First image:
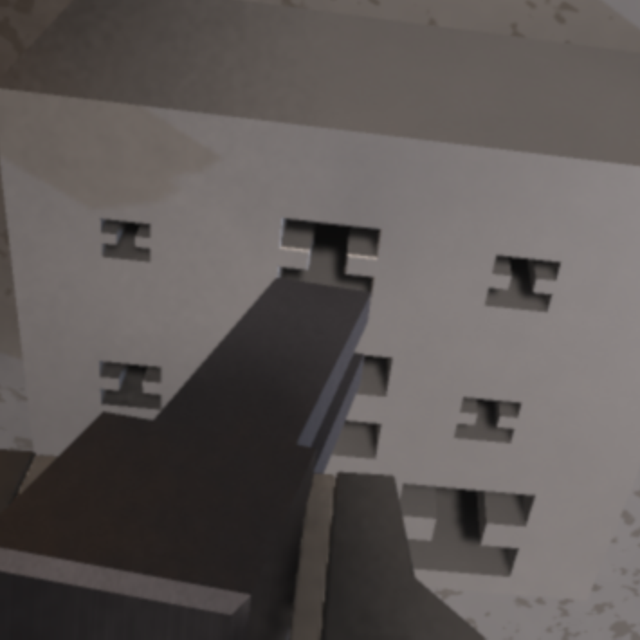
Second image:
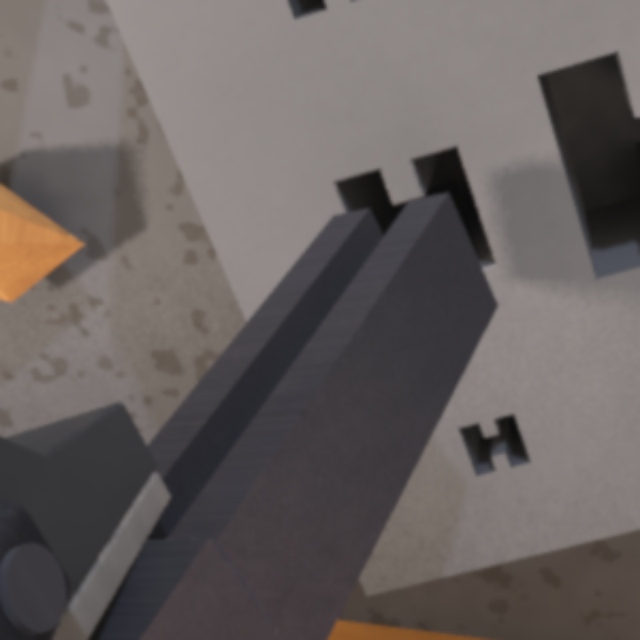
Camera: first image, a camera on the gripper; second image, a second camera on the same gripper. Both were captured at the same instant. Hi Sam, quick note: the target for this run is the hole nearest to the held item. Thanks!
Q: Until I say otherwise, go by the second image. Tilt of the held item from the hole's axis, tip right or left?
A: right

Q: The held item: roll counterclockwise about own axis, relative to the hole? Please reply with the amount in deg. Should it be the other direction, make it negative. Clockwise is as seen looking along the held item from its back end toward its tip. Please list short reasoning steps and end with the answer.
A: Across its tip, its midline runs from (389, 204) to (441, 313)
Matched to the hole, that would run from (391, 203) to (439, 313)
So it's rolled about 2° counterclockwise
Final answer: +2

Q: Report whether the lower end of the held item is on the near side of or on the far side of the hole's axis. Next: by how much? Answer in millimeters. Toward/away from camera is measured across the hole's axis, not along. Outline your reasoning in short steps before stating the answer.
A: The second image: tip at (416, 260), hole at (416, 224)
The first image: tip at (318, 330), hole at (327, 262)
Let g be the gap along the axis, d the offset away from the second image's camera, and s the offset to the right in the second image
s ≈ 1.3 mm
In the second image it looks 3.8 mm out along the axis: 0.32 g + 0.95 d - 0.01 s = 3.8
In the first image it looks 10.3 mm out along the axis: 0.62 g - 0.44 d + 0.65 s = 10.3
Solving: g = 14.6 mm, d = -0.9 mm
Final answer: near side, 0.9 mm

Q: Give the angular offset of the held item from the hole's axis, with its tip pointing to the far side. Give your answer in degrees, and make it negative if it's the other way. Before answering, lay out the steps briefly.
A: Tip at (416, 260)
30 mm back along its center line: (296, 444)
If it were straight, that would be at (379, 380)
The difference has a component of 97.2 px to the far side
At about 10.02 px/mm, that's 97.2 / 10.02 = 9.7 mm
Its back end leans asin(9.7 / 30) = 19° that way, so its tip points to the near side
Final answer: -19
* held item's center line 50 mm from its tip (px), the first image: (204, 522)
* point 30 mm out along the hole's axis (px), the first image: (308, 398)
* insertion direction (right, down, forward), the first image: [-0.01, -0.51, 0.86]
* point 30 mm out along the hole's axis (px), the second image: (385, 318)
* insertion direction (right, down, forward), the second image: [0.00, -0.39, 0.92]
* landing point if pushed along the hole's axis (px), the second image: (428, 220)
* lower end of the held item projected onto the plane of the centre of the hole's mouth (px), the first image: (327, 270)
